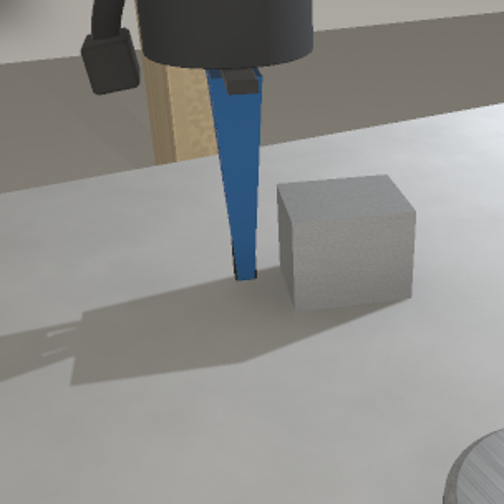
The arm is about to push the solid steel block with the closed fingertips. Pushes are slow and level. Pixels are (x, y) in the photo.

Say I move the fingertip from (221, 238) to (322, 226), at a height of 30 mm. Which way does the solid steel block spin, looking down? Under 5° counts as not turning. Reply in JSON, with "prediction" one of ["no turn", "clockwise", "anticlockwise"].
{"prediction": "clockwise"}
